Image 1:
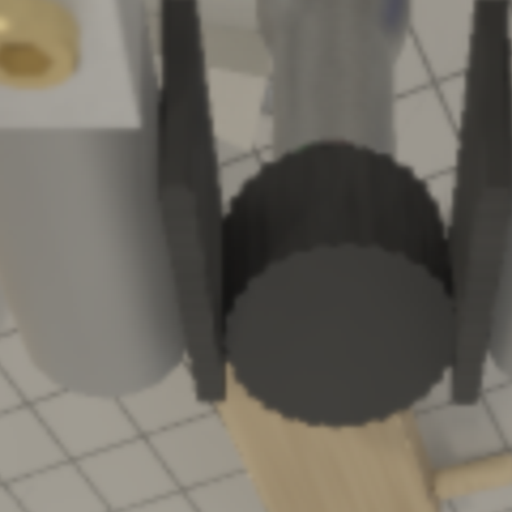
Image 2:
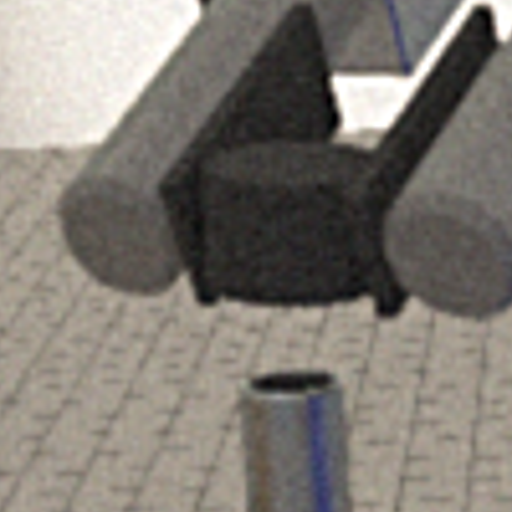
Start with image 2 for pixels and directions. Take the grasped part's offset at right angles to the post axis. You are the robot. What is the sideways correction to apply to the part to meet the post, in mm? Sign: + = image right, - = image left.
-1.2 mm
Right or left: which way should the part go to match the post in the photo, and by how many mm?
Left, 1.2 mm
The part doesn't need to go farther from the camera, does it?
No, it doesn't.
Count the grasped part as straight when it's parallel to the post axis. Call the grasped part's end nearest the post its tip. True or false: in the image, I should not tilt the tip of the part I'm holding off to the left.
True
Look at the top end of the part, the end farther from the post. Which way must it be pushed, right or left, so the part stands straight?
Left
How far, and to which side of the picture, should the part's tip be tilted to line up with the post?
2.9° to the right
